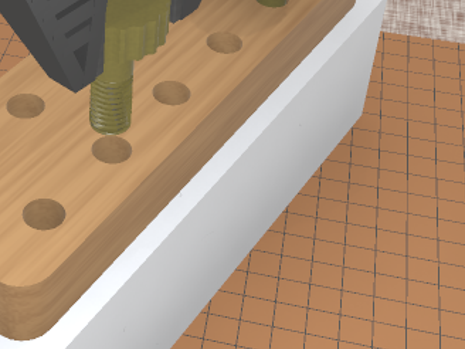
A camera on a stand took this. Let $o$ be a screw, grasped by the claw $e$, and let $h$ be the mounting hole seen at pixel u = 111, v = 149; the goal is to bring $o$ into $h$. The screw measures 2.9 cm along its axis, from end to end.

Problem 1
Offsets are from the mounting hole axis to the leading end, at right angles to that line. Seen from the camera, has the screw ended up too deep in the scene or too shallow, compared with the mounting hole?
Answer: Too shallow
